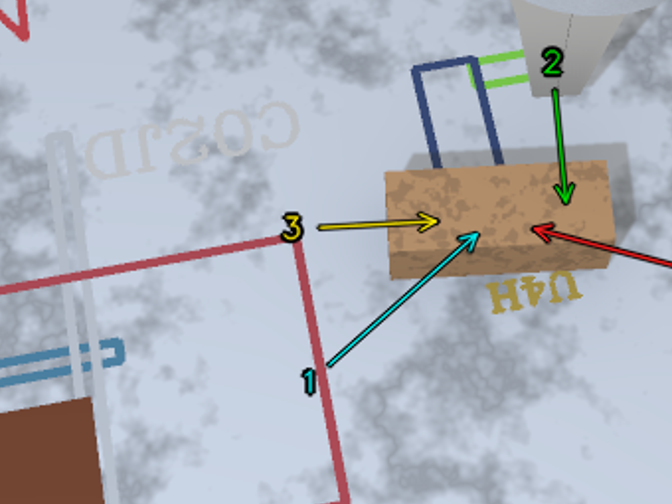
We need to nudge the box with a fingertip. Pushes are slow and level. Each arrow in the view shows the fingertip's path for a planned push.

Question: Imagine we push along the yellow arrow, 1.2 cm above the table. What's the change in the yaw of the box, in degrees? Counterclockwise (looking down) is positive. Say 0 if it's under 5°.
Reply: 0
